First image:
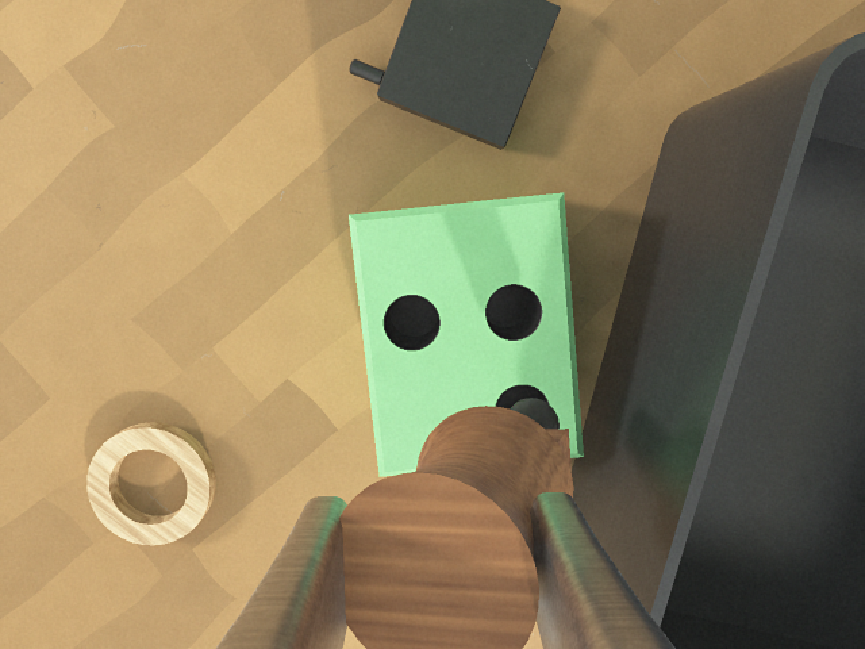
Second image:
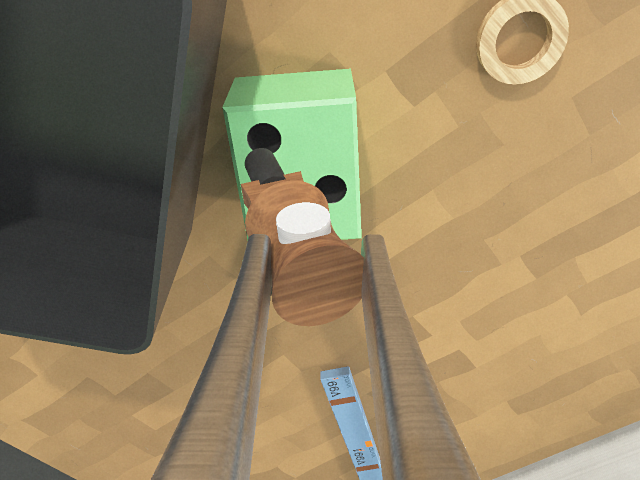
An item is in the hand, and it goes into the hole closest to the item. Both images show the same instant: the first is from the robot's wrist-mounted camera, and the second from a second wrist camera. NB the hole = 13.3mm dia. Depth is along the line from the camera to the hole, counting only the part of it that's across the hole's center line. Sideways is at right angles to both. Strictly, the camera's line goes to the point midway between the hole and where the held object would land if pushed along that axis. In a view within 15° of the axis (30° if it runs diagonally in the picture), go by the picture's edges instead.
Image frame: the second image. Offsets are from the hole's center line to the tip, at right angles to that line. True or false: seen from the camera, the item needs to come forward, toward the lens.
True
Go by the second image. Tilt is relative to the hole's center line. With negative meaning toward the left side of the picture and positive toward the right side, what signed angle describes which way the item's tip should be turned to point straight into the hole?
+17°
